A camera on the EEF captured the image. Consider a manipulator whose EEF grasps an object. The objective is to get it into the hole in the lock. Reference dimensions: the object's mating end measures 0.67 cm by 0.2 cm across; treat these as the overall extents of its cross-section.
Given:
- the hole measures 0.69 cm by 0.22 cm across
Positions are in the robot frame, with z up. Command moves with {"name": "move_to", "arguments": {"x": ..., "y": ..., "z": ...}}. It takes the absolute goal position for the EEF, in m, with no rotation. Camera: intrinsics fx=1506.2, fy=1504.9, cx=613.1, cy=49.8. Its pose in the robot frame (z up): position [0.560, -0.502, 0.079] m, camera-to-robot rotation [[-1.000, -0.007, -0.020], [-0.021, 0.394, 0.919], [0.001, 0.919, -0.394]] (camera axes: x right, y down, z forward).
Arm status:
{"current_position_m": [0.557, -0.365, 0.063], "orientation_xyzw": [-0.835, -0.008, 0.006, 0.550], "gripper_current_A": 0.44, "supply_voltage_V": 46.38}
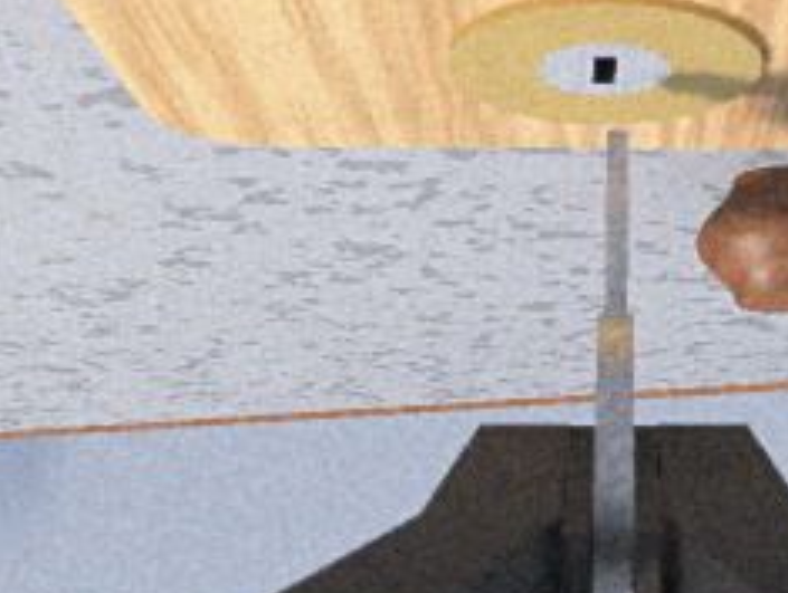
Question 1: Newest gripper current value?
0.44 A
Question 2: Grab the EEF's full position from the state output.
[0.557, -0.365, 0.063]
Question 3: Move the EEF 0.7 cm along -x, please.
{"name": "move_to", "arguments": {"x": 0.550, "y": -0.365, "z": 0.063}}
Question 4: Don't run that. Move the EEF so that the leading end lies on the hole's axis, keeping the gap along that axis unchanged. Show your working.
Now at [0.557, -0.365, 0.063]
Move by [0.001, -0.001, 0.000]
x: 0.557 + 0.001 = 0.558
y: -0.365 - 0.001 = -0.366
z: 0.063 + 0.000 = 0.063
So: {"name": "move_to", "arguments": {"x": 0.558, "y": -0.366, "z": 0.063}}
